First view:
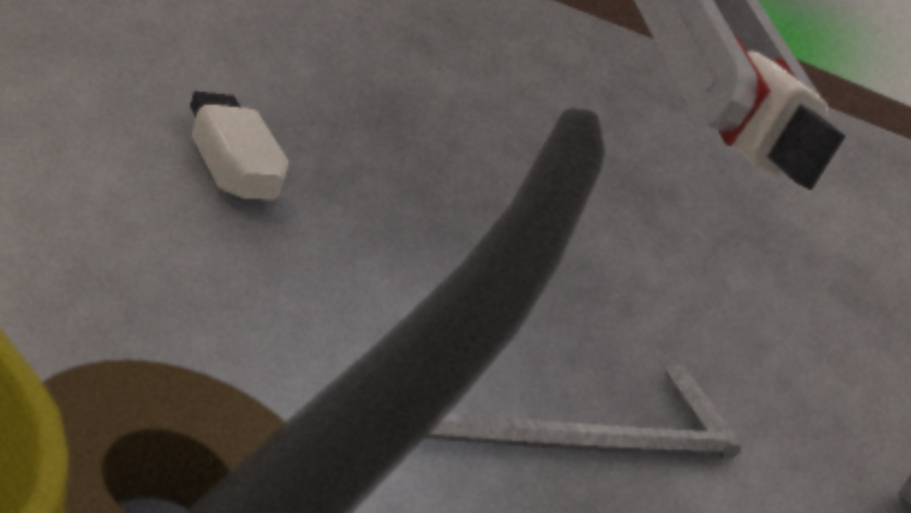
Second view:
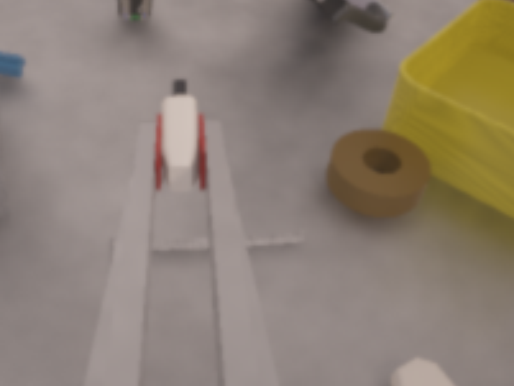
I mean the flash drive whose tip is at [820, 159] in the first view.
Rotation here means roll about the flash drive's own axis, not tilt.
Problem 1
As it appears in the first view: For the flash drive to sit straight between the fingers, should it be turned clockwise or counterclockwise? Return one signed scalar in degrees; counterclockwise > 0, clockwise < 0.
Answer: 3
